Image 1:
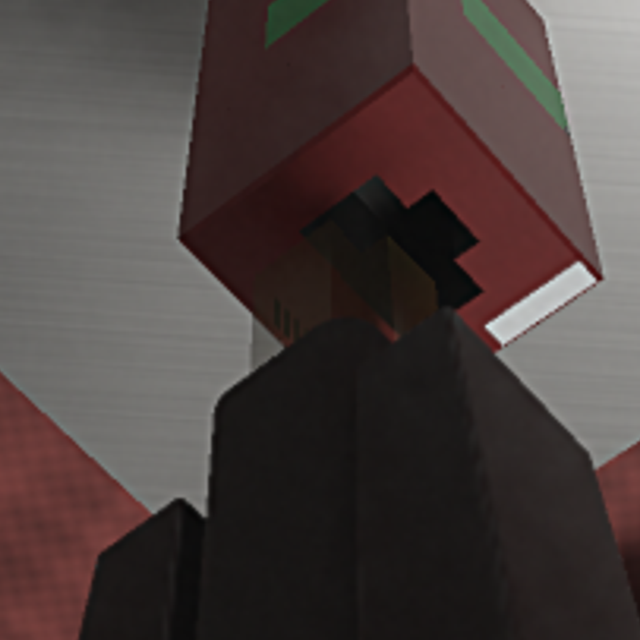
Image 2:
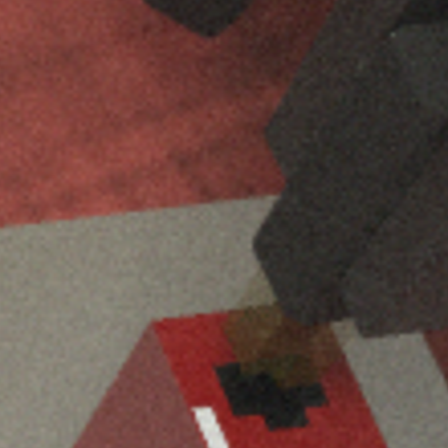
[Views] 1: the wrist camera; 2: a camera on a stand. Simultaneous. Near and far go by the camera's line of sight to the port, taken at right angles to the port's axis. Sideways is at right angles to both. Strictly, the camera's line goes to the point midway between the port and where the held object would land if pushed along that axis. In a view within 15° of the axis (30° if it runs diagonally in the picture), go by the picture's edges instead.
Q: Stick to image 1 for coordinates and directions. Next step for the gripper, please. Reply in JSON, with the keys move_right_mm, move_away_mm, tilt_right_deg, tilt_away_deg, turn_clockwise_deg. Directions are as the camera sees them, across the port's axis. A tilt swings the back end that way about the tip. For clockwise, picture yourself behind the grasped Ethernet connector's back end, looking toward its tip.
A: {"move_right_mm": 3.1, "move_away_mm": -1.1, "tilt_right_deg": 0, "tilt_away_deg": -1, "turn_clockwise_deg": 1}
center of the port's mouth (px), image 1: [392, 261]
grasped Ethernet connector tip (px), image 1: [348, 302]
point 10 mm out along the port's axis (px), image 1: [396, 338]
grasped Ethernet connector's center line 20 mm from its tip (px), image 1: [353, 479]
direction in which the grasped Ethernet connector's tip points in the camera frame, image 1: [-0.01, -0.49, 0.87]
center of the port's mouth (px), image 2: [270, 385]
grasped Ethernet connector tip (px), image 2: [279, 345]
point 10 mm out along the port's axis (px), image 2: [303, 339]
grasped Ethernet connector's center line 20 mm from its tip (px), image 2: [344, 247]
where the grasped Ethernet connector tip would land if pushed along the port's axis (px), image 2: [268, 360]
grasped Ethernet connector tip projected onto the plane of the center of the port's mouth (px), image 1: [348, 277]
